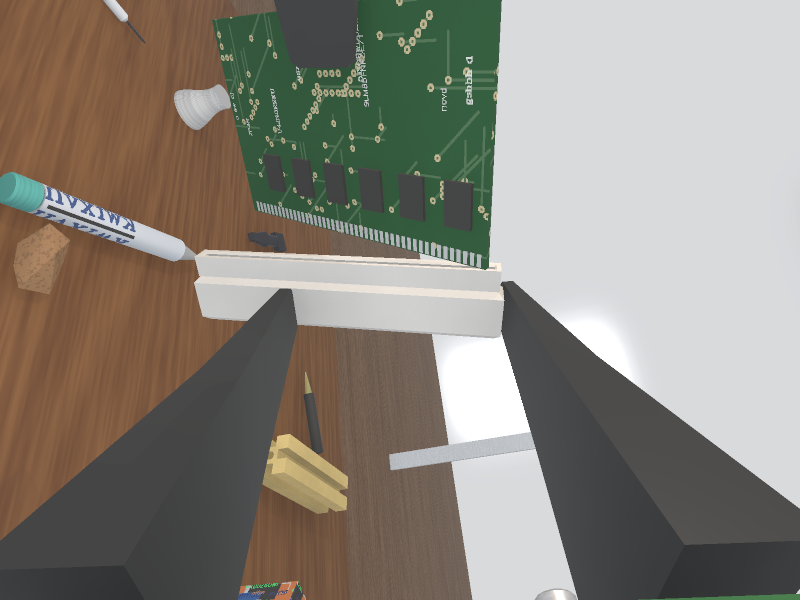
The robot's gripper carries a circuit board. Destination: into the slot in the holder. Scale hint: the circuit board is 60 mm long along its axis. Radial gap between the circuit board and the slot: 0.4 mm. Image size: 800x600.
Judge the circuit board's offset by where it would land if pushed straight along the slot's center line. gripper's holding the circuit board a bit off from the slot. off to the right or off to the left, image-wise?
to the right

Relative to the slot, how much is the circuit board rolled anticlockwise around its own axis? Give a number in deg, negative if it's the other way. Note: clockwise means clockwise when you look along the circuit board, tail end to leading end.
-29

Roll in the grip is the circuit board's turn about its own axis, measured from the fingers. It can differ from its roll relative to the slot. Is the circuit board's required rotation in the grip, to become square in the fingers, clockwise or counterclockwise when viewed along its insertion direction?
Counterclockwise

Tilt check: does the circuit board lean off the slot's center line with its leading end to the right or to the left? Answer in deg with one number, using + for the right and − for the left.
3

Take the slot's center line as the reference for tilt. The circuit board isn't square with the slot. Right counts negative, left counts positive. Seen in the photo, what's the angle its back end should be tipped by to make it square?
-3°

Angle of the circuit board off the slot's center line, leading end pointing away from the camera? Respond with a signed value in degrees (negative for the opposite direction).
2

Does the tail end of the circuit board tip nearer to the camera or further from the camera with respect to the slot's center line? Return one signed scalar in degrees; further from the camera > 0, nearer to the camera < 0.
-2
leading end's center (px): [350, 234]
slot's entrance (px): [342, 259]
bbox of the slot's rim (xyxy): [207, 252, 489, 268]
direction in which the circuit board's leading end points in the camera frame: [0.06, 0.86, 0.50]
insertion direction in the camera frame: [0.02, 0.88, 0.47]
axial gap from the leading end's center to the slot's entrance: 9 mm
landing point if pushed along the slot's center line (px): [352, 259]
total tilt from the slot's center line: 3°
